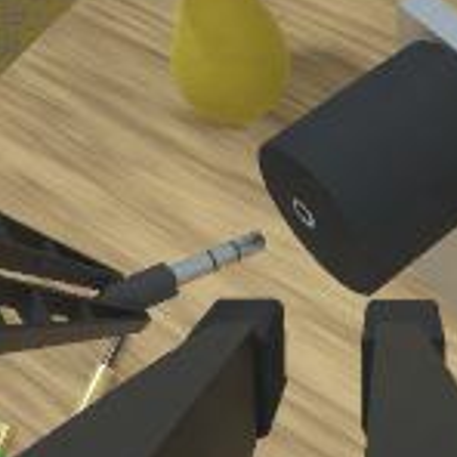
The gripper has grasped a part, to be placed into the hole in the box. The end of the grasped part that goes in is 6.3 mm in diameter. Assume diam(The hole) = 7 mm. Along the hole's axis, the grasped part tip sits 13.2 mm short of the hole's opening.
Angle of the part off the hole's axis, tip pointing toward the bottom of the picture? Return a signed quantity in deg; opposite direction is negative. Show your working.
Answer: Tip at (261,239)
30 mm back along its center line: (169,279)
If it were straight, that would be at (177,302)
The difference has a component of 23.2 px toward the top of the picture
At about 3.63 px/mm, that's 23.2 / 3.63 = 6.4 mm
Its back end leans asin(6.4 / 30) = 12° that way, so its tip points toward the bottom of the picture
=> 12
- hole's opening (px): (303,212)
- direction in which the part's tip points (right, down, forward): [0.77, -0.36, 0.53]
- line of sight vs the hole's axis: 74°
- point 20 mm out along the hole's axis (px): (247,254)
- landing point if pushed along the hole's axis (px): (297,213)
